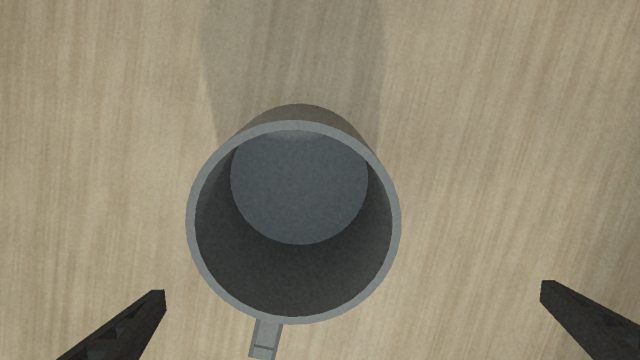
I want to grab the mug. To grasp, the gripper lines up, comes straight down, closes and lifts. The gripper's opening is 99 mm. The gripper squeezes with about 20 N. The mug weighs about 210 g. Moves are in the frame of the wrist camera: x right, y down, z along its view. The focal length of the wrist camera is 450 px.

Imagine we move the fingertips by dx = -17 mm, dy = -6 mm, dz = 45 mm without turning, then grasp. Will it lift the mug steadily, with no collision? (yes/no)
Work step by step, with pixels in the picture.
Open fingertips: (161, 249) and (434, 243)
Their height above the table: 87 mm
Way in: clear.
Between the pads: nothing. They close 7 mm short of it.
Answer: no

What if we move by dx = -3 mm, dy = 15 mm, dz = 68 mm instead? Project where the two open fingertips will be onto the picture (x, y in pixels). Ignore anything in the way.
(214, 291) and (453, 286)

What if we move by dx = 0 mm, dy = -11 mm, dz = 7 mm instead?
(174, 252) and (528, 244)

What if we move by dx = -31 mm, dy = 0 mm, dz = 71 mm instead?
(149, 253) and (384, 248)
